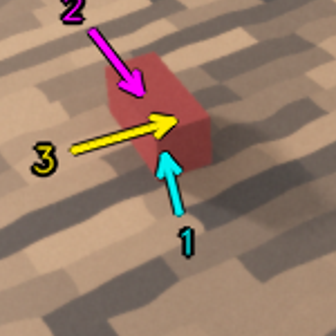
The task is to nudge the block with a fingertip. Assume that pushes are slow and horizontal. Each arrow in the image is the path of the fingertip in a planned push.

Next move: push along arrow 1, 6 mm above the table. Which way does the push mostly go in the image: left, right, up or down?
up

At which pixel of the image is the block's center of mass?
(156, 114)

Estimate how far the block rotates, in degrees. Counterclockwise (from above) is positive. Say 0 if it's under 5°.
0
